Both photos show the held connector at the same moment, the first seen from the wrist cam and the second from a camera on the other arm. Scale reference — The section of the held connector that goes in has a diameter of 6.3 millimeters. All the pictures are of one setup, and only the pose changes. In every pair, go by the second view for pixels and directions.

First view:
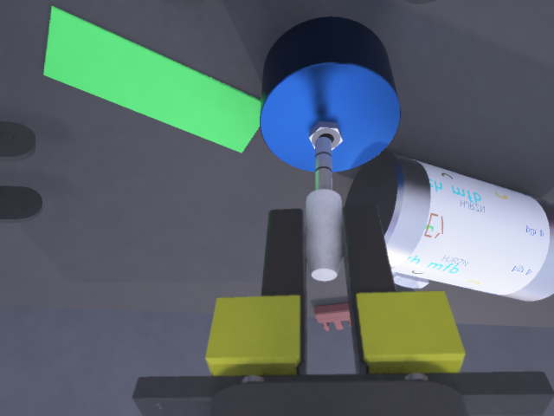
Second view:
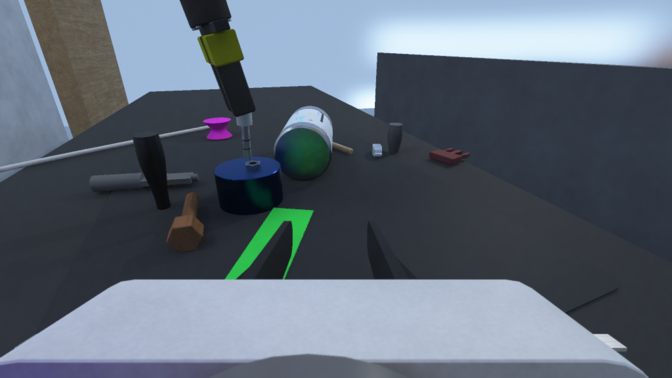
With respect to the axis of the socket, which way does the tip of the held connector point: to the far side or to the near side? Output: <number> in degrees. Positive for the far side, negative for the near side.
2
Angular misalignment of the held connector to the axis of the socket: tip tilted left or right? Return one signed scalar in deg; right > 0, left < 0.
-1
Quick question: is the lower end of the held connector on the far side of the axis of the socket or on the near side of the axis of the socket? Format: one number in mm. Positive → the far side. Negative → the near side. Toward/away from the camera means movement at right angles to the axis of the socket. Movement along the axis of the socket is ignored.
-1.9
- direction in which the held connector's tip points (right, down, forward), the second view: [-0.03, 0.90, 0.44]

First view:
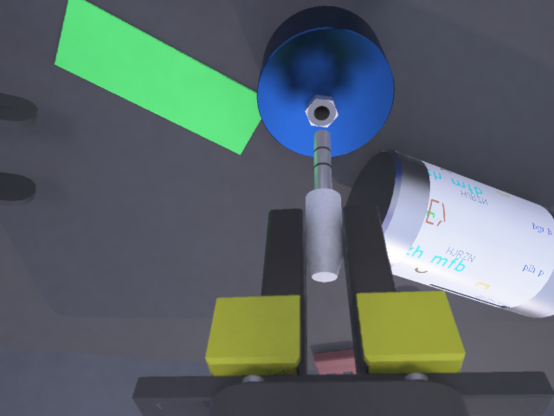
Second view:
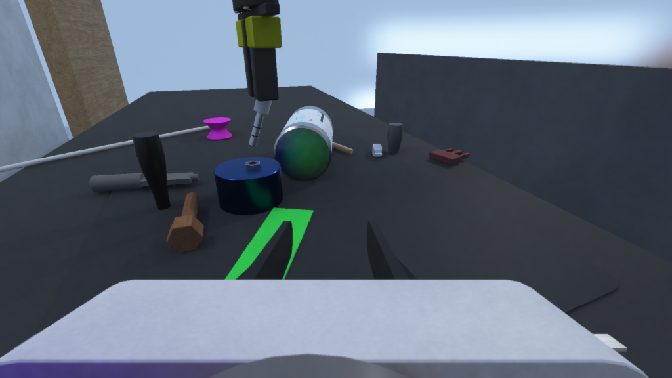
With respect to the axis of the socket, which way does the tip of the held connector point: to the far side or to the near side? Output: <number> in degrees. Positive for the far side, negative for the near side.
-2
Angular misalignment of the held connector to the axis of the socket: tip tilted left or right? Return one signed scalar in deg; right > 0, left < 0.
-20
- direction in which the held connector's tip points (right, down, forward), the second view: [-0.32, 0.90, 0.28]
